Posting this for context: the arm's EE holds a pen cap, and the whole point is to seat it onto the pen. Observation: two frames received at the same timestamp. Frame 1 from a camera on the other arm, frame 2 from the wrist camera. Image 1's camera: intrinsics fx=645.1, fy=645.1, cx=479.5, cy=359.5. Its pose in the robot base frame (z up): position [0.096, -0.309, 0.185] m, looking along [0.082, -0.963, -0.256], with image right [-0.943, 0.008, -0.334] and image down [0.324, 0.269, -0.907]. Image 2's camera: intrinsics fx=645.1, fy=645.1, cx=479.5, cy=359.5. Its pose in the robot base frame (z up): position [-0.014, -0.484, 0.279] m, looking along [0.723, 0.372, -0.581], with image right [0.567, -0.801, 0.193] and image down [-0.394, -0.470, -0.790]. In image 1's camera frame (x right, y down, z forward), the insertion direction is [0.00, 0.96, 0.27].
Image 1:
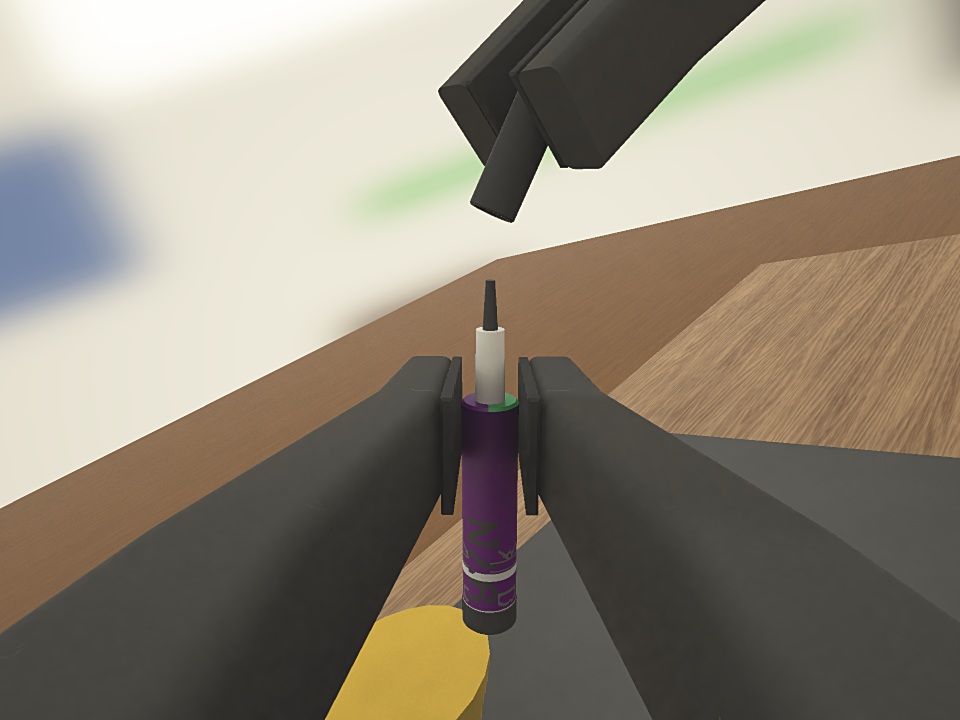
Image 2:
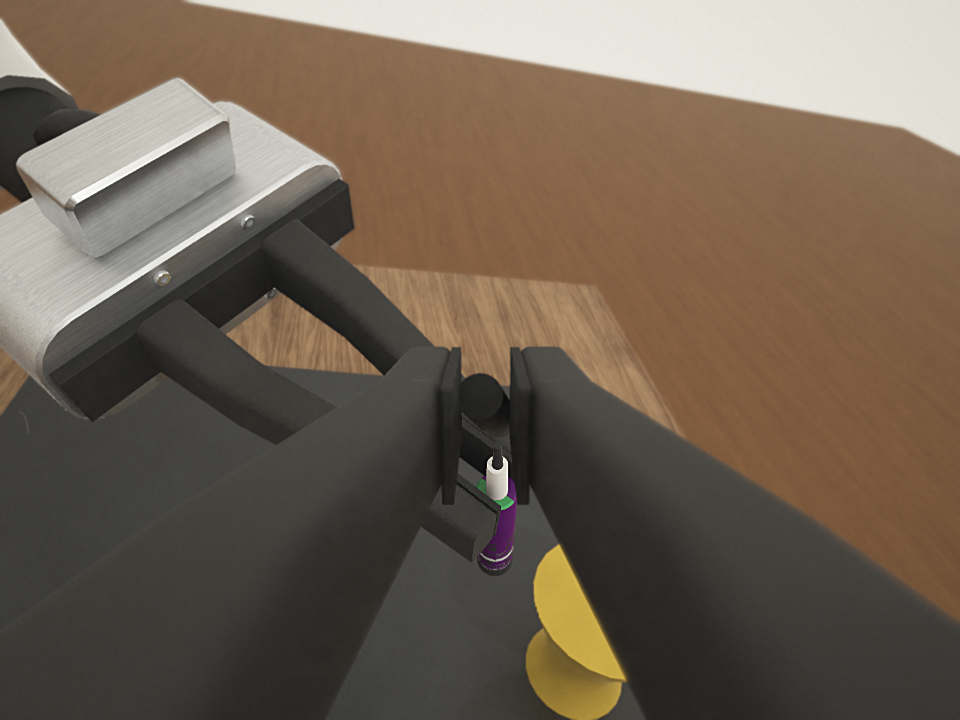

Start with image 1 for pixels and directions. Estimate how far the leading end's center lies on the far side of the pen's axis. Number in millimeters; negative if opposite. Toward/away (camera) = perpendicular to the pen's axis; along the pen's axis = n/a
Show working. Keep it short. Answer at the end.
Image 1: leading end at (491, 213), pen at (490, 280)
Image 2: leading end at (498, 418), pen at (498, 445)
Let g be the gap along the axis, d the offset away from image 1's camera, and s the offset to the right in image 1
s ≈ 0.1 mm
In image 1 it looks 12.8 mm out along the axis: 0.99 g + 0.15 d = 12.8
In image 2 it looks -0.2 mm across the axis (right is positive): 0.81 d - 0.58 s = -0.2
Solving: g = 13.0 mm, d = -0.2 mm
Answer: -0.2
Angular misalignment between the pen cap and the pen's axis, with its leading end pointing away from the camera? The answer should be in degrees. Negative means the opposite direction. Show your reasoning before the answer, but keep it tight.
If it were straight, the pen cap would be seen about 87° from end-on
It's seen about 95° from end-on
Its tail end leans 95 - 87 = 8° away from the camera, so its leading end points towards the camera
Answer: -8
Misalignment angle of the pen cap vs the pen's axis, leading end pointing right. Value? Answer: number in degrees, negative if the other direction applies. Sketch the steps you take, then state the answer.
Leading end at (491, 213)
10 mm back along its center line: (512, 164)
If it were straight, that would be at (491, 158)
The difference has a component of 21.5 px right
At about 5.28 px/mm, that's 21.5 / 5.28 = 4.1 mm
Its tail end leans asin(4.1 / 10) = 24° that way, so its leading end points left
Answer: -24
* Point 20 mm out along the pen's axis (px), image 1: (490, 175)
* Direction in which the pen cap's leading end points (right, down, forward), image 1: [-0.41, 0.90, 0.12]
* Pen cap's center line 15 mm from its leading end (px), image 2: (489, 408)
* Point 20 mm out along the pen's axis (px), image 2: (499, 401)
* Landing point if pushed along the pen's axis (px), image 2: (497, 445)
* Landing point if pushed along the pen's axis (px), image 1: (491, 280)
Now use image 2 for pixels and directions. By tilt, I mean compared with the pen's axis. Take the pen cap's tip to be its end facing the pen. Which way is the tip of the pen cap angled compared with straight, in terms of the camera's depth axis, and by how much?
Away from the camera, 24°
